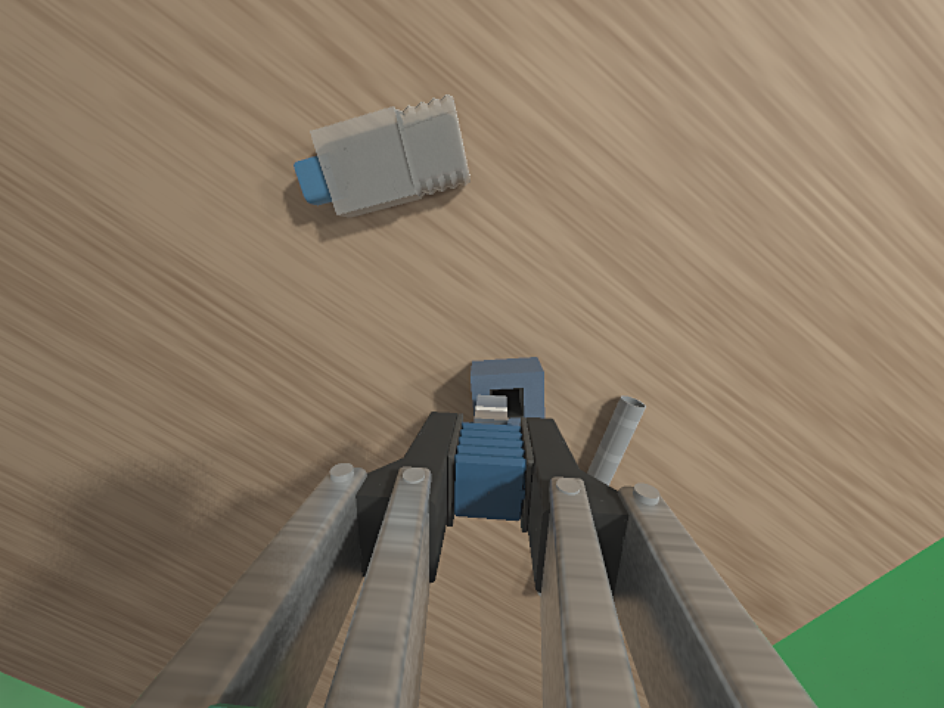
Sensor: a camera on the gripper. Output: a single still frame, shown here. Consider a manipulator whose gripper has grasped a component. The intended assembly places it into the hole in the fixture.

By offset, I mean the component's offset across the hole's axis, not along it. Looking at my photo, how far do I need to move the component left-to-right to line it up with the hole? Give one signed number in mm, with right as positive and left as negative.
+6.3 mm
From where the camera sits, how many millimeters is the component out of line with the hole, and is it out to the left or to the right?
6.3 mm, to the left
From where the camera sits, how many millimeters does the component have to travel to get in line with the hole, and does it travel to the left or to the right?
6.3 mm, to the right
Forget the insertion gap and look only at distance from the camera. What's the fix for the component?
Move it away from the camera.
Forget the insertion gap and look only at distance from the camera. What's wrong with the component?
Too close to the camera.
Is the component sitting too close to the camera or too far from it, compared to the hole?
Too close
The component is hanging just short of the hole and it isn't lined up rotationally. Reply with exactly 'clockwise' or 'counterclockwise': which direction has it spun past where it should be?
clockwise
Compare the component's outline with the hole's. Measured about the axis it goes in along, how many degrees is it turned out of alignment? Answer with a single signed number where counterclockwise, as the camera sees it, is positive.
-6 degrees
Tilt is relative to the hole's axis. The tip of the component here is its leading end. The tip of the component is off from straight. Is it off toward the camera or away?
away
